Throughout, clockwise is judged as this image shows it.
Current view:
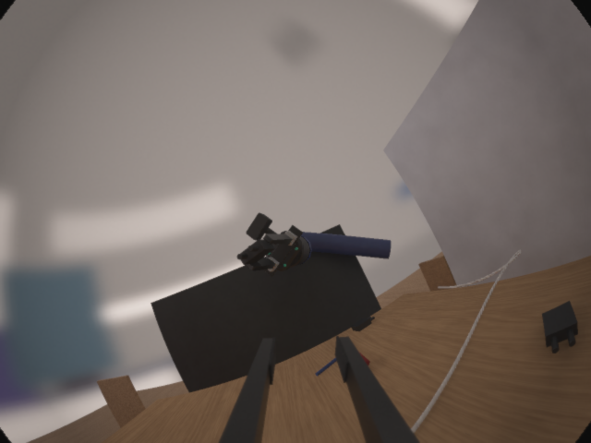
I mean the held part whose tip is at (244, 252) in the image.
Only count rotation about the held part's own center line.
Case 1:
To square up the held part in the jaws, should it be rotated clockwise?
no
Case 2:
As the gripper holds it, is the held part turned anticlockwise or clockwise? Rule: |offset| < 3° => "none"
clockwise
